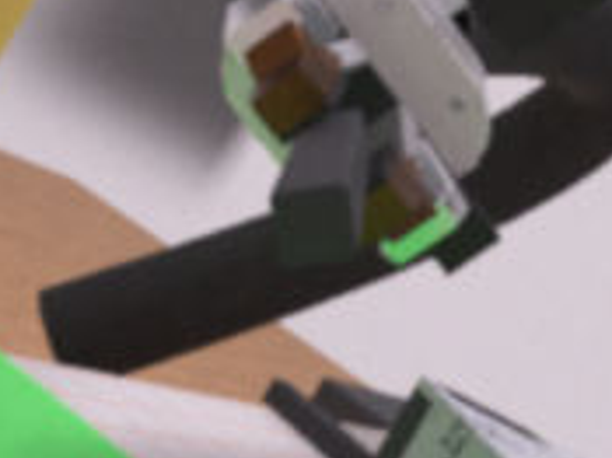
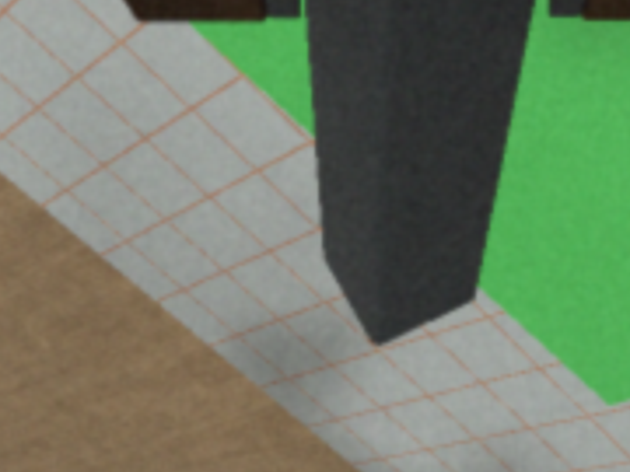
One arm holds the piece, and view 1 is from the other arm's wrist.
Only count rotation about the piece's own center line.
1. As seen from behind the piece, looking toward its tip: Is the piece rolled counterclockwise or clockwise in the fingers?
Counterclockwise
